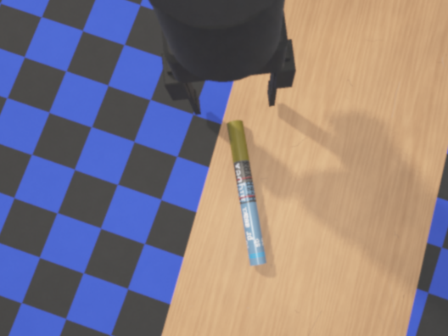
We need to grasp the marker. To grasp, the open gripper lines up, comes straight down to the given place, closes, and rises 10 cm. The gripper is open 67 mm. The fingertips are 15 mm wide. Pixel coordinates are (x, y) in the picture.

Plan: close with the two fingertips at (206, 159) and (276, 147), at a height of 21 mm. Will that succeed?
No
